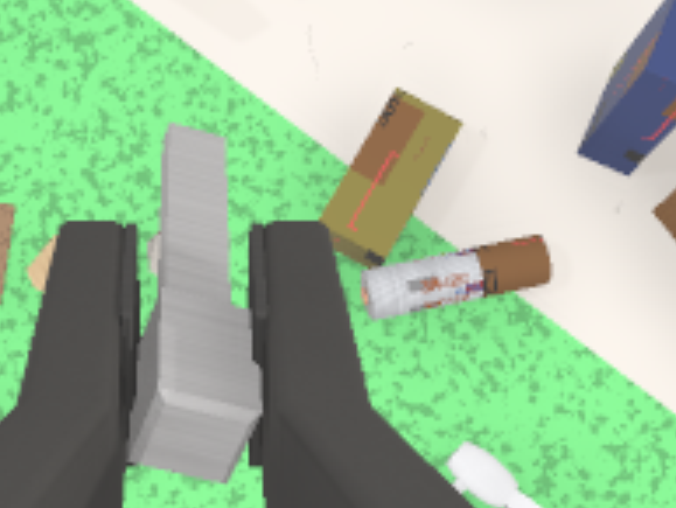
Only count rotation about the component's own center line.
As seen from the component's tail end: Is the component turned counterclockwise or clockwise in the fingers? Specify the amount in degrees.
Clockwise, 18°
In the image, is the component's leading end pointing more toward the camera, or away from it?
Away
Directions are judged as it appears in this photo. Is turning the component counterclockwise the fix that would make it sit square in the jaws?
Yes
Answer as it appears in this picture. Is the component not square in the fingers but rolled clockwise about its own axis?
Yes
